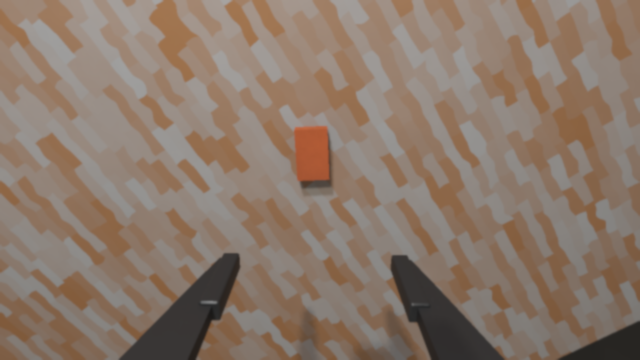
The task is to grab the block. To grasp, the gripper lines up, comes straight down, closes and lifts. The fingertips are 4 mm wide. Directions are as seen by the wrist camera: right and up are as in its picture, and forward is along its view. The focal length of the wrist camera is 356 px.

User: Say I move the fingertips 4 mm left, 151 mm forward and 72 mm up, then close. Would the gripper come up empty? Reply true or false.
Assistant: false
